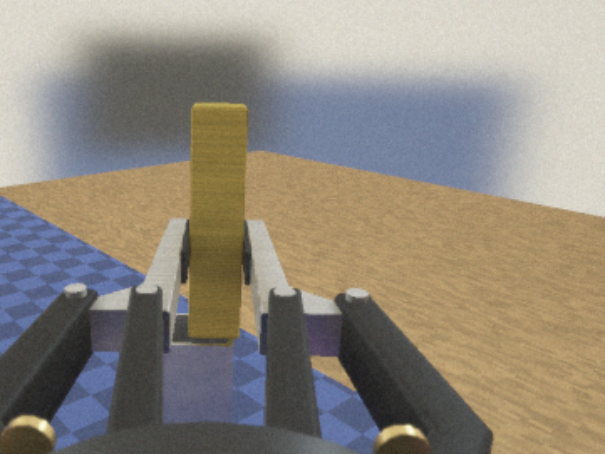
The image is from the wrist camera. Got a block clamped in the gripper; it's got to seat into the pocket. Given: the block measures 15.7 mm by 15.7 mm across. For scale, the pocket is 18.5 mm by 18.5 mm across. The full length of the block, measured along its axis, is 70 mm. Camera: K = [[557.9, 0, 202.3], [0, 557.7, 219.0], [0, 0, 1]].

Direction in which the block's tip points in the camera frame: [-0.02, 0.96, 0.27]
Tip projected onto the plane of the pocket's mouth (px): (214, 329)
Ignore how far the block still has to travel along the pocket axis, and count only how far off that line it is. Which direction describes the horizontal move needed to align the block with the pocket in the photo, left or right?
Left
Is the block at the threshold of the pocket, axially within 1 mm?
Yes
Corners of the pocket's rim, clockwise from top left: (173, 314), (228, 316), (228, 344), (167, 342)
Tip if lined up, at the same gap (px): (199, 327)
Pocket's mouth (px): (199, 328)
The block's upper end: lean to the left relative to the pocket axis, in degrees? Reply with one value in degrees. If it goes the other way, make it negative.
-1
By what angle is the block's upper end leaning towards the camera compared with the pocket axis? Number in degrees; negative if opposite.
-1
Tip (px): (214, 328)
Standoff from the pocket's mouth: 0 mm
